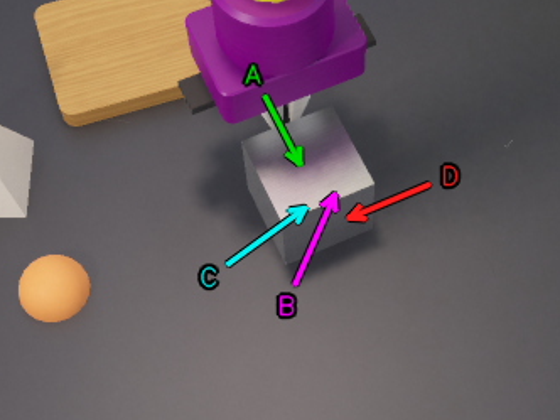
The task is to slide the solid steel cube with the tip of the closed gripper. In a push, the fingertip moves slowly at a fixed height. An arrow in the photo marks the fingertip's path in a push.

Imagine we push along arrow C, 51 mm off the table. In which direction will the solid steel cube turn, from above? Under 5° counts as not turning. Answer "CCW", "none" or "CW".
CCW

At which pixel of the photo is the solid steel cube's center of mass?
(308, 186)

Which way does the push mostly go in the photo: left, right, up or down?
right
